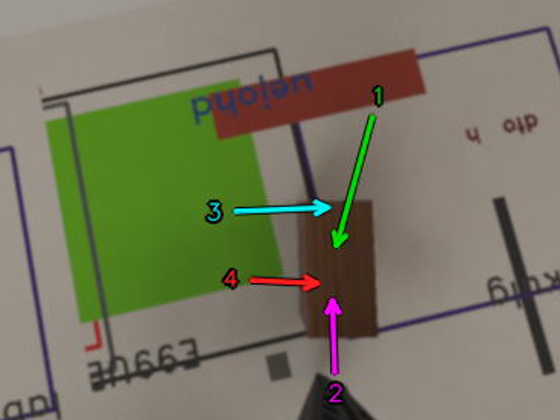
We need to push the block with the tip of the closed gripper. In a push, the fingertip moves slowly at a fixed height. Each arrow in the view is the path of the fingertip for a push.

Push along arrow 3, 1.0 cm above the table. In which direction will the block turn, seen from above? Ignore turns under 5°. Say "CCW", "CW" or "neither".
CW
